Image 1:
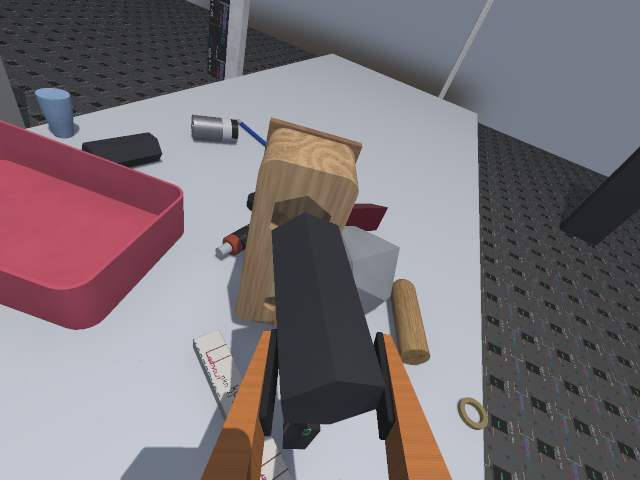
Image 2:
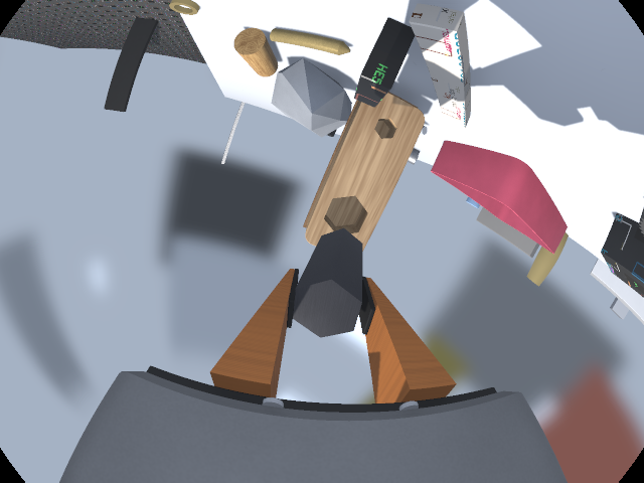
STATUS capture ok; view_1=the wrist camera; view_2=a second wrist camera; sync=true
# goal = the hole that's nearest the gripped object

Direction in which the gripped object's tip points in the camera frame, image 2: [0.16, -0.35, 0.92]

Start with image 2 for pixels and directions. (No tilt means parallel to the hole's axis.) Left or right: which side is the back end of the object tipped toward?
Left

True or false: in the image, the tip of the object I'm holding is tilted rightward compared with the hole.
True

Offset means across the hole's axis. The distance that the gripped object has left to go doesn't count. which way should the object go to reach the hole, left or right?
right

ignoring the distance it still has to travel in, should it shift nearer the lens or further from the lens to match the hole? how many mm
nearer the lens, 12.6 mm

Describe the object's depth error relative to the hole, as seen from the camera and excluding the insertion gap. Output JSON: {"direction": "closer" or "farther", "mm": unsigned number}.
{"direction": "farther", "mm": 12.6}
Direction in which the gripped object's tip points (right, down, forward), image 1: [-0.14, -0.69, 0.71]
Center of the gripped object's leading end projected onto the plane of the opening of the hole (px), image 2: [336, 232]
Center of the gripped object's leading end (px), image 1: [305, 241]
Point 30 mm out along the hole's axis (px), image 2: [350, 228]
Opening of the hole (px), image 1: [299, 222]
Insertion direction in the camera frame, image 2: [0.00, -0.40, 0.92]
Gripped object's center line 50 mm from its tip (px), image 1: [321, 339]

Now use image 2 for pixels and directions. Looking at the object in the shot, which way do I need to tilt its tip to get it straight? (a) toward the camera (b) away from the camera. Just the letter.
a
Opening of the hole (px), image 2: [346, 215]

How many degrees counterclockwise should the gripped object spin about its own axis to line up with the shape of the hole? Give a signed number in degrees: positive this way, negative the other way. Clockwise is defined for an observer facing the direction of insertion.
-14

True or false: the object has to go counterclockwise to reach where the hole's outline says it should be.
False.
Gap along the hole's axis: 35.1 mm
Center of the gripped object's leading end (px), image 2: [339, 250]
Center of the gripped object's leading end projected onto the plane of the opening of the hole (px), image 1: [308, 199]
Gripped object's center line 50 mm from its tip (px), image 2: [331, 286]
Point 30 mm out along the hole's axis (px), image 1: [295, 258]
